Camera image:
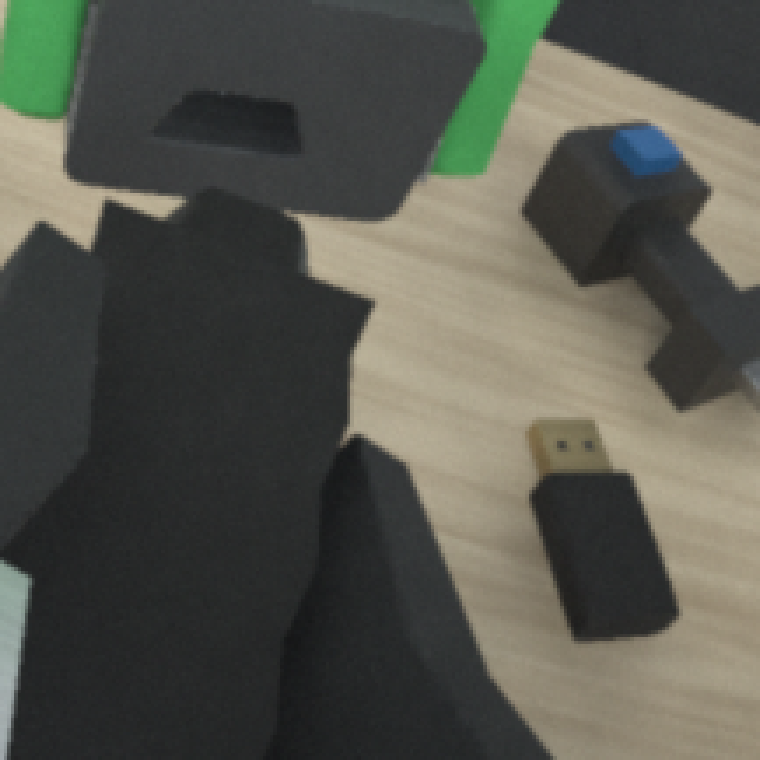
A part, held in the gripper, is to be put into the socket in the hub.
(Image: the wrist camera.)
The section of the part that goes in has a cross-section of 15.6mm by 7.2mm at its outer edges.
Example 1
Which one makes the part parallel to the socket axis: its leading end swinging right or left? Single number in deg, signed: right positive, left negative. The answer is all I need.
-17.4
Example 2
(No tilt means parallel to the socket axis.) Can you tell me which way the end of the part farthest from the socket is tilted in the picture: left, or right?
Left
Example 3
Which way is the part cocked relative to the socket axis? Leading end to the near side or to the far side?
far side
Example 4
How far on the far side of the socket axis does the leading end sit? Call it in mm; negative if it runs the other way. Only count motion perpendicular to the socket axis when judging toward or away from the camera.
0
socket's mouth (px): (235, 124)
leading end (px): (245, 223)
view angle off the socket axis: 45.1°
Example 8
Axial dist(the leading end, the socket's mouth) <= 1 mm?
no
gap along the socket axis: 13 mm
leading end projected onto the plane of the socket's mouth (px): (235, 124)
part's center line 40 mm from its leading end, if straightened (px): (285, 637)
